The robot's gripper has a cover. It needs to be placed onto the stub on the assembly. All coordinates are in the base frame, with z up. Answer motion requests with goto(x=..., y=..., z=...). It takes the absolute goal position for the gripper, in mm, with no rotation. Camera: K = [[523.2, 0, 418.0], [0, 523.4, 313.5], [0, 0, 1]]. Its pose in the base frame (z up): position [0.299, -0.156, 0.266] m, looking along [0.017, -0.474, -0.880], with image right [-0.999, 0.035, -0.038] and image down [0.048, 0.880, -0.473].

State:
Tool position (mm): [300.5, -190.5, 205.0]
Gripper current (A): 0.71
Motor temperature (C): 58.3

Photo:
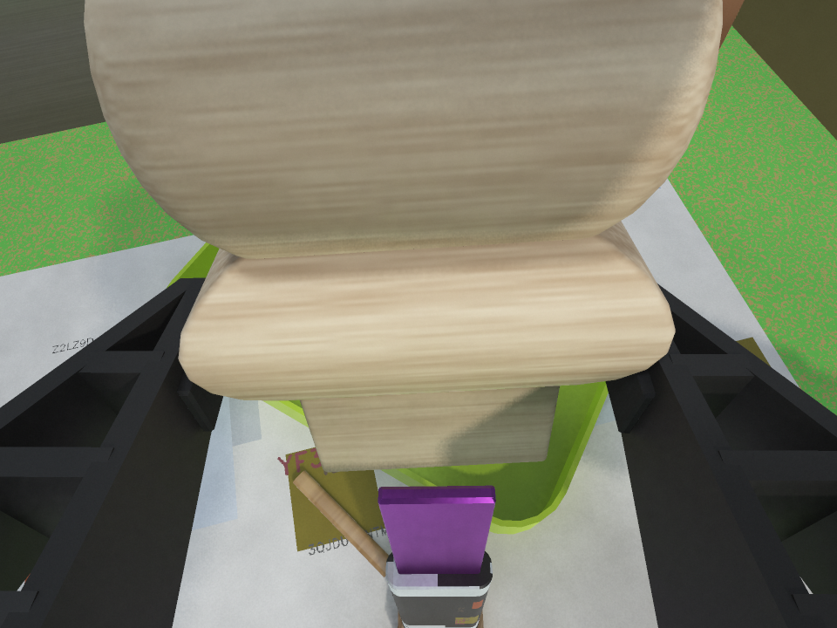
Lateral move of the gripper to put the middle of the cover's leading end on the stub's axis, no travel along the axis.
goto(x=300.2, y=-188.6, z=205.3)

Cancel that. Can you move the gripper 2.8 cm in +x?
goto(x=328.5, y=-190.5, z=205.0)
